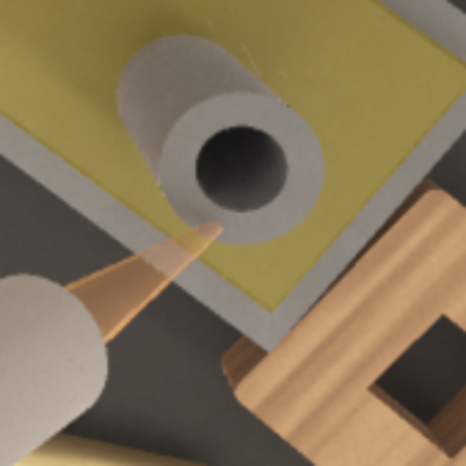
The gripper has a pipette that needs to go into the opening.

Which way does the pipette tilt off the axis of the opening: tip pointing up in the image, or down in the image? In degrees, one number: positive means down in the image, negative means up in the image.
-5
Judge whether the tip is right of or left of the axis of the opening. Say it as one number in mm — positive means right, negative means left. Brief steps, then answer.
Tip at (215, 227), opening at (241, 169)
Gap along the axis ≈ 0.6 mm
Pushed straight in, it lands at (214, 225)
Its miss has a component of 24.1 px left
Scale that way ≈ 8.87 px/mm
Offset = 24.1 / 8.87 = 2.7 mm
Answer: -2.7
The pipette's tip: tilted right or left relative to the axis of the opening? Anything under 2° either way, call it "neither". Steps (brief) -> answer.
Tip at (215, 227)
30 mm back along its center line: (98, 305)
If it were straight, that would be at (267, 306)
The difference has a component of 161.3 px left
At about 10.2 px/mm, that's 161.3 / 10.2 = 15.8 mm
Its tail end leans asin(15.8 / 30) = 32° that way, so its tip points right
Answer: Right
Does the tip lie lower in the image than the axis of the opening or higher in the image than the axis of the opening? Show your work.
Tip at (215, 227), opening at (241, 169)
Gap along the axis ≈ 0.6 mm
Pushed straight in, it lands at (214, 225)
Its miss has a component of 57.9 px down in the image
Scale that way ≈ 8.23 px/mm
Offset = 57.9 / 8.23 = 7.0 mm
Answer: Lower
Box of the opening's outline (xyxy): [195, 125, 287, 211]
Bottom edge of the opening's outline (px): (239, 211)
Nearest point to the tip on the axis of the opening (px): (242, 170)
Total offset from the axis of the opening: 7.5 mm
